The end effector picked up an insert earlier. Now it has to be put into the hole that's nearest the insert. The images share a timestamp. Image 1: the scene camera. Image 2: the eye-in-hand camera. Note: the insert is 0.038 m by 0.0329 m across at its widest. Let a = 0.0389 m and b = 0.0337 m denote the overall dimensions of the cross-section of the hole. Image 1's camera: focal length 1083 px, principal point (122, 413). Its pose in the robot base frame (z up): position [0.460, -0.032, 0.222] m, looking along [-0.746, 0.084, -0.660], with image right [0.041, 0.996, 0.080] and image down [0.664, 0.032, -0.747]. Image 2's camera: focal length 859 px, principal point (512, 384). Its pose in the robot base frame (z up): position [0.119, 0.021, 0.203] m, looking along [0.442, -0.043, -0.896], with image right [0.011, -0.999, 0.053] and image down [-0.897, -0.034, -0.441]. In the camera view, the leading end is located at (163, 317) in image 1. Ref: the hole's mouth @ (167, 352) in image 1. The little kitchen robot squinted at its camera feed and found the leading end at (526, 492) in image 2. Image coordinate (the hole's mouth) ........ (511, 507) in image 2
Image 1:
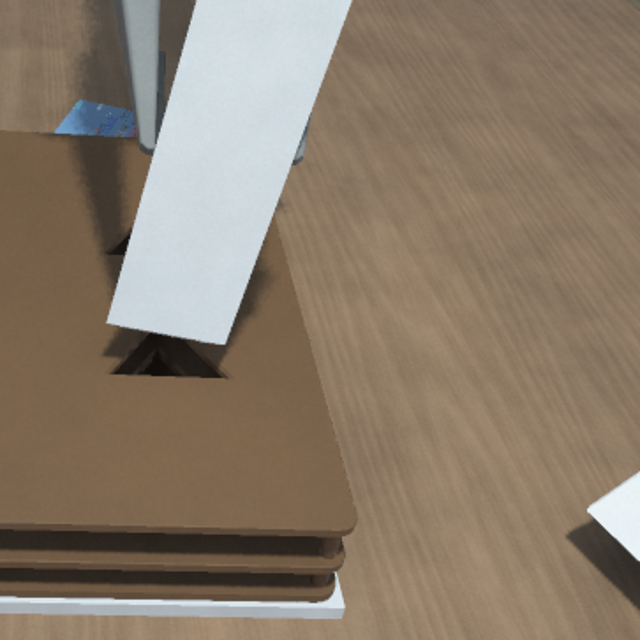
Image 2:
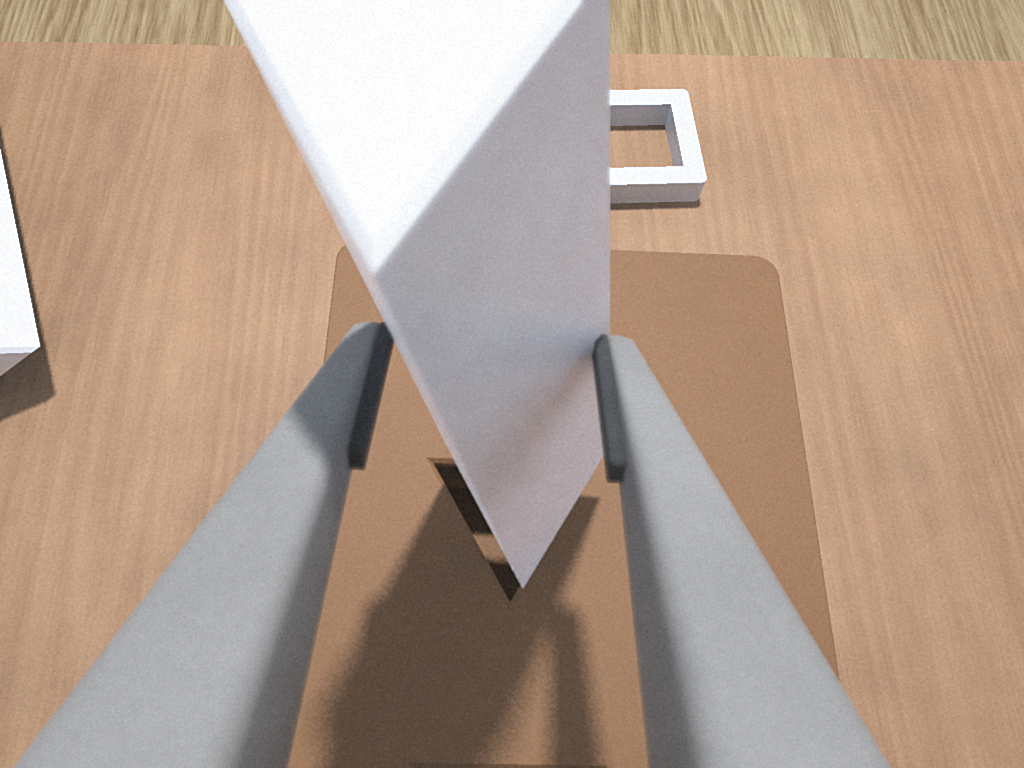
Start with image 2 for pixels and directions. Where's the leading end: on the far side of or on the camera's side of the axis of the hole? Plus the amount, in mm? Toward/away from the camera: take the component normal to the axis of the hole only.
Camera's side, 0.2 mm
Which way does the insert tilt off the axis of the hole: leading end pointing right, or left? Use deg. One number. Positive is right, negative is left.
9
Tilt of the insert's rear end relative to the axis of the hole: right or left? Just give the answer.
Left
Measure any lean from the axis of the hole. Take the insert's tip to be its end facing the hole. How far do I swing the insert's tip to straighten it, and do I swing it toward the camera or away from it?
3°, toward the camera
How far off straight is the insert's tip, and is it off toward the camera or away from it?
3°, away from the camera
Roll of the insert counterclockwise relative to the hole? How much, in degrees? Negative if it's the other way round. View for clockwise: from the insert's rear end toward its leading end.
-2
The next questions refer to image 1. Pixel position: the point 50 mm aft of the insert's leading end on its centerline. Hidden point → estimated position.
(207, 178)
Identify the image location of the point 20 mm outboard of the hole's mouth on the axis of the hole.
(174, 302)
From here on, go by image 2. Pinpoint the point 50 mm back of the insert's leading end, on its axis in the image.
(500, 406)
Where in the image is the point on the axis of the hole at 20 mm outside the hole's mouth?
(516, 479)
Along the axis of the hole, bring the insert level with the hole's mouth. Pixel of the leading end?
(522, 510)
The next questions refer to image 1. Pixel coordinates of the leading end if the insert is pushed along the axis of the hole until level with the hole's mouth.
(159, 351)
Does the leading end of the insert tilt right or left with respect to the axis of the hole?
Left
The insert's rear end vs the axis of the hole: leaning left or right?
Right
